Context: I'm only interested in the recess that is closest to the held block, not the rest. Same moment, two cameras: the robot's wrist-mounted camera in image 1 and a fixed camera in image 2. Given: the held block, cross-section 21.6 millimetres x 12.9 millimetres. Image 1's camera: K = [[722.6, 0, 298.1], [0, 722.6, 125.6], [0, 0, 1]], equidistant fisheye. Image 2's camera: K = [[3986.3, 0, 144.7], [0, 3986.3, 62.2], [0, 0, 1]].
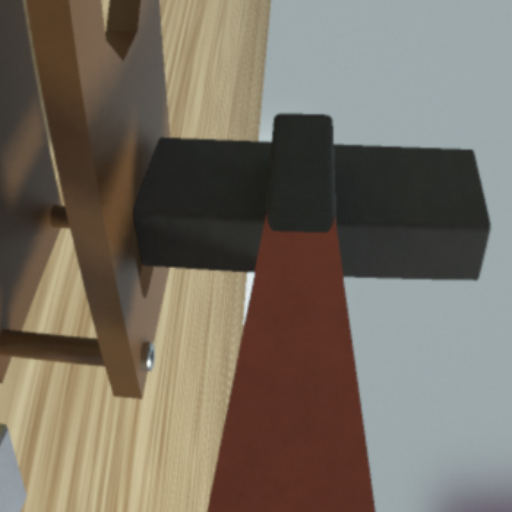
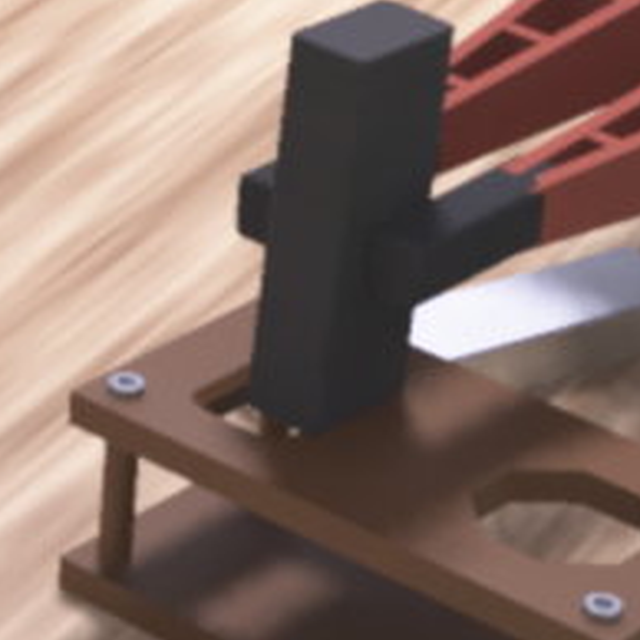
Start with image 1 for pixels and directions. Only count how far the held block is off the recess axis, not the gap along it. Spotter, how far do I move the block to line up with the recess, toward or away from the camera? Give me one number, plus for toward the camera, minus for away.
-5 mm
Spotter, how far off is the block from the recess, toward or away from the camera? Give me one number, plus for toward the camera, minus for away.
+5 mm
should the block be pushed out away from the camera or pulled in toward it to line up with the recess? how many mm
pushed out away from the camera, 5 mm
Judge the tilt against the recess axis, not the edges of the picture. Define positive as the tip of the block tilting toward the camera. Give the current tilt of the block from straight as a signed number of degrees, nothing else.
-2
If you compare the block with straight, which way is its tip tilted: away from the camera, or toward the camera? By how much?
Away from the camera, 2 degrees
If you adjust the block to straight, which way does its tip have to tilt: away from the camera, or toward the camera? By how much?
Toward the camera, 2 degrees
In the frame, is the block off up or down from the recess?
up
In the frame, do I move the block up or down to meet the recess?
down
